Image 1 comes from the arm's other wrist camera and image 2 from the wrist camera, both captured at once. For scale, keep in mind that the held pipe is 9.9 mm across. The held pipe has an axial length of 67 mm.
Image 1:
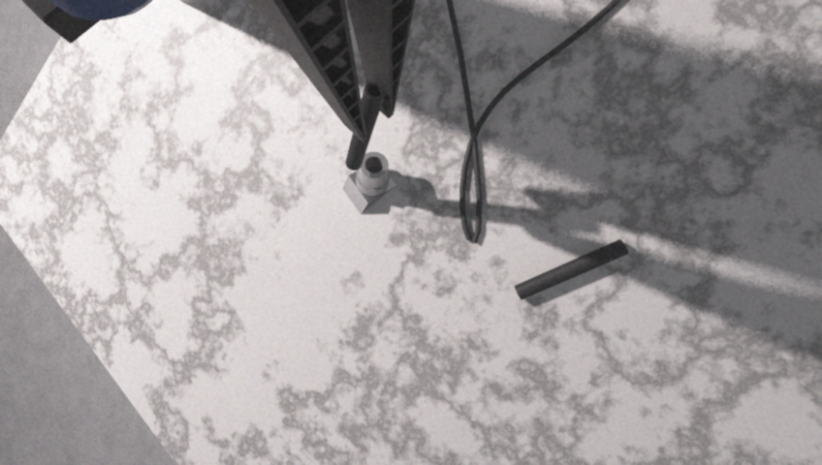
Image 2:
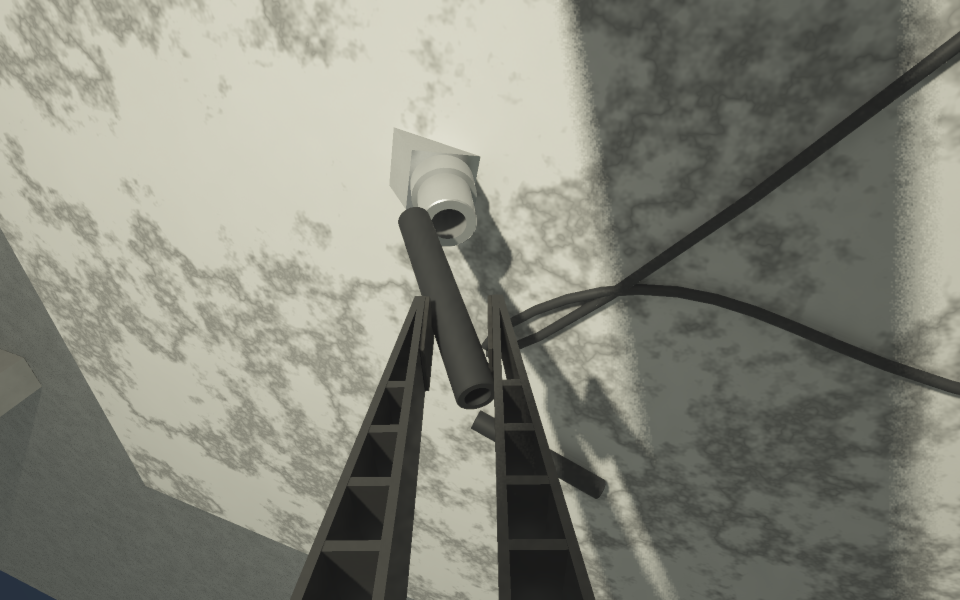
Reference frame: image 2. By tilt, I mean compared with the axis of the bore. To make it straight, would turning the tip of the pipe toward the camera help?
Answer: No
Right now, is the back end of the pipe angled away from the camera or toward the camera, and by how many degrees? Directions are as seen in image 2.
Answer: Away from the camera, 3 degrees
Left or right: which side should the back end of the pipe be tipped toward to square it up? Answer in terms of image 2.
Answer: Left
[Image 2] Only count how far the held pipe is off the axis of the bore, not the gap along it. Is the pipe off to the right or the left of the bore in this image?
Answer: The left
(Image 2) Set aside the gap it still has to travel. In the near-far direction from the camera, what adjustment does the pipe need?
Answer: Move it farther from the camera.
